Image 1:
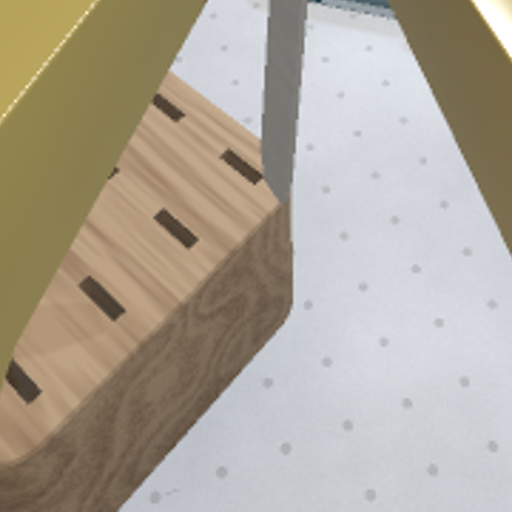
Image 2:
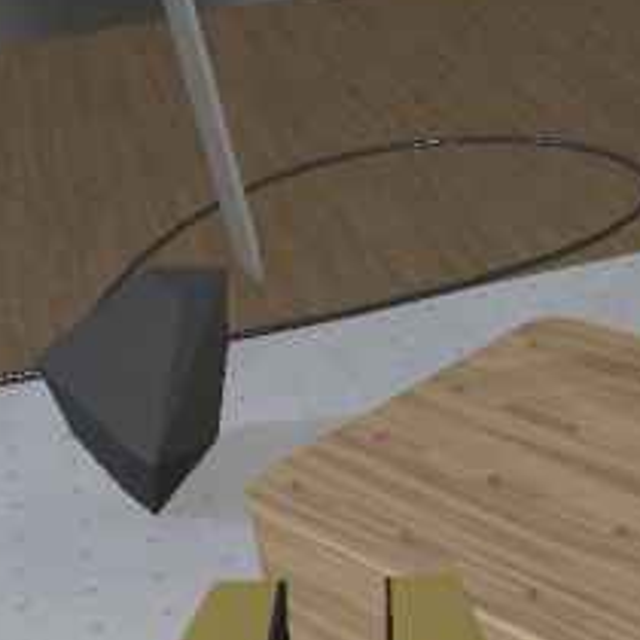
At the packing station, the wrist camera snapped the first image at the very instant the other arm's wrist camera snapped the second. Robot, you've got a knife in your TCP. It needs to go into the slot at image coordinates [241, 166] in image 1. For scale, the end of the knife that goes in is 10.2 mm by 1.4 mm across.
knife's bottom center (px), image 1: (274, 192)
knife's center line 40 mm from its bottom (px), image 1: (284, 44)
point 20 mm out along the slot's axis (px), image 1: (238, 113)
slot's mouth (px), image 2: (312, 494)
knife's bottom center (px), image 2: (252, 272)
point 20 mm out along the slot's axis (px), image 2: (294, 388)
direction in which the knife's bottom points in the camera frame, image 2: [0.18, 0.73, 0.66]
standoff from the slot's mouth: 29.4 mm
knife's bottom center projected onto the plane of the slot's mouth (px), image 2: (279, 423)
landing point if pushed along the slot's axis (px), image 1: (276, 271)
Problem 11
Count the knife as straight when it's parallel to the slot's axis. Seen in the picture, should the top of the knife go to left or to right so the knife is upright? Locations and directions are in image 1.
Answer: left
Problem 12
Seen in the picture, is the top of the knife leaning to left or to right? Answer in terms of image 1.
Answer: right
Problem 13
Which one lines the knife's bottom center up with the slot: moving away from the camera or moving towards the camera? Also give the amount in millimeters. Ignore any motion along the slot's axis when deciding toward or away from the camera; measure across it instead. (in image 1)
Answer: away, 27.0 mm
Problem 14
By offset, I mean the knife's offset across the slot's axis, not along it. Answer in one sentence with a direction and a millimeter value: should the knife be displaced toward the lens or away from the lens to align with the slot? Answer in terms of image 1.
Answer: It should be displaced 27.0 mm away from the lens.
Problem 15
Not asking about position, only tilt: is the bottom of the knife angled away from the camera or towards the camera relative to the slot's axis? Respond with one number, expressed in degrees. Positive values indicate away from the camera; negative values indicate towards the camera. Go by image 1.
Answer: -5
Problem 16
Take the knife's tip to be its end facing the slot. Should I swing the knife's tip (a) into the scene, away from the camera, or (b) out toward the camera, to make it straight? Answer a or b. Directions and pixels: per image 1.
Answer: a
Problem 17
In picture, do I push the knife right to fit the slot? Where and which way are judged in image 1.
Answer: No
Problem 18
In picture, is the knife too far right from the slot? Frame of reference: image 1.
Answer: Yes
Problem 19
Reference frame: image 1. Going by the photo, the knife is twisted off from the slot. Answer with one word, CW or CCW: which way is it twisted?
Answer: CW
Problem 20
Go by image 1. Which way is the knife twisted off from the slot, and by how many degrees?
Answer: Clockwise, 17°
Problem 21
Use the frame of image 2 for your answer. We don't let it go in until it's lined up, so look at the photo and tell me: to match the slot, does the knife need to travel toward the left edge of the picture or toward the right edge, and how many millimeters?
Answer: Toward the right edge, 3.5 mm
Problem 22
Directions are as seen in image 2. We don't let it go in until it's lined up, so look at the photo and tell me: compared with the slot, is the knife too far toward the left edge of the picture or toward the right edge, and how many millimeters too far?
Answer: Toward the left edge, 3.5 mm
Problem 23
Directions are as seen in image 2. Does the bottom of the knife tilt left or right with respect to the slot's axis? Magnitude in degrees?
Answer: right, 5°
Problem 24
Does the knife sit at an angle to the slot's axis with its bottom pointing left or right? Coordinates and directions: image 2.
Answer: right
